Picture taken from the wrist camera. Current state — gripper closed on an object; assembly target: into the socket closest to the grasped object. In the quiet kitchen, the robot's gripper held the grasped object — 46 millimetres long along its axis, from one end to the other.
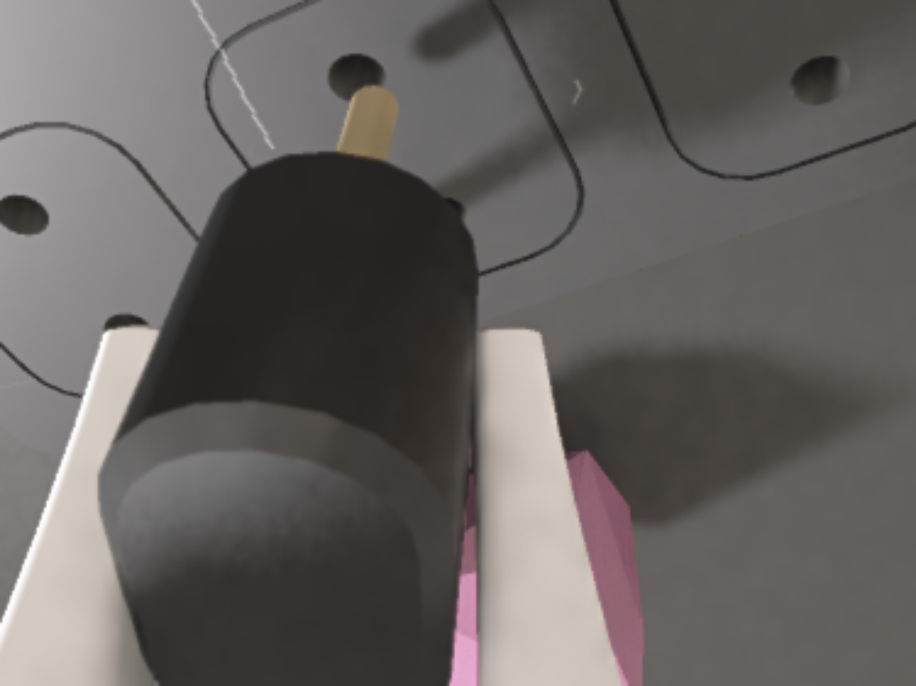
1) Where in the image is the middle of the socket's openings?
[401, 151]
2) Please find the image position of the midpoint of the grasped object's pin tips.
[378, 187]
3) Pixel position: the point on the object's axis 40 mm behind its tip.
[298, 537]
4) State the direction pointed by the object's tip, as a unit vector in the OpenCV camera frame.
[0.09, -0.58, 0.81]
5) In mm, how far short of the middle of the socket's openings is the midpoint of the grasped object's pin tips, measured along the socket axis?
4.9 mm
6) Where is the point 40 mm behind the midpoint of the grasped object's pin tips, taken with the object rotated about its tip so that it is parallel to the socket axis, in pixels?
[352, 554]
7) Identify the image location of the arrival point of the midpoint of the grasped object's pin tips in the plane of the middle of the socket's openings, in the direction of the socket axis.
[380, 157]
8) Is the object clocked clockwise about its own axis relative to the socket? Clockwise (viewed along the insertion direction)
Yes
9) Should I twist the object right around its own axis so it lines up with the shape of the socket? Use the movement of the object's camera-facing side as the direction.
No
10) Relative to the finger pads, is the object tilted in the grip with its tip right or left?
Right
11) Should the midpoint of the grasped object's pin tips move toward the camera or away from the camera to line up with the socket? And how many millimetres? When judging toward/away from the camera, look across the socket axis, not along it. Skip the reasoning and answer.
Toward, 0.9 mm
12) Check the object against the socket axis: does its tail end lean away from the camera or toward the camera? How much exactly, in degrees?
Toward, 2 degrees
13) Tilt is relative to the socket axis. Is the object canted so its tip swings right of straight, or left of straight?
Right
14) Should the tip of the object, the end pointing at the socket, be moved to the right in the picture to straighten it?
No
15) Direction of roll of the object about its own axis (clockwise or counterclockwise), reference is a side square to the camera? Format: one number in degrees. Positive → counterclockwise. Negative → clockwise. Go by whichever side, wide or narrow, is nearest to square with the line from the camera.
12
